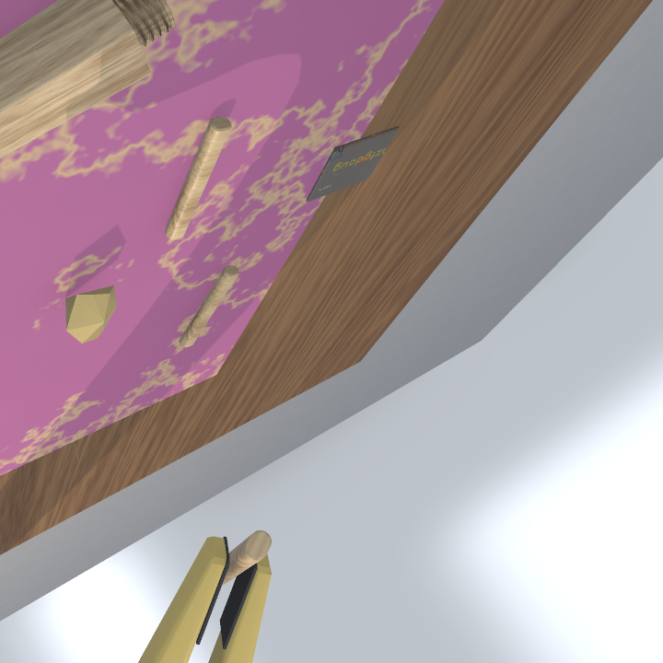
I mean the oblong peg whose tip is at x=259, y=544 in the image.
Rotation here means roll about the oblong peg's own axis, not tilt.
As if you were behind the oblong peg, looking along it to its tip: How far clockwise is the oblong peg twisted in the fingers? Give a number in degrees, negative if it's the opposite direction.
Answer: -17

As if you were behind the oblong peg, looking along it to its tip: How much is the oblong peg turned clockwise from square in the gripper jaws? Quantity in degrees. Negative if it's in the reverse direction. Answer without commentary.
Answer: -17

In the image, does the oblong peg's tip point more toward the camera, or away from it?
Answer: Toward

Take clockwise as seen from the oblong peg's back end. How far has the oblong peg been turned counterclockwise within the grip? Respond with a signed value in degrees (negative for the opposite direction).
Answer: 17
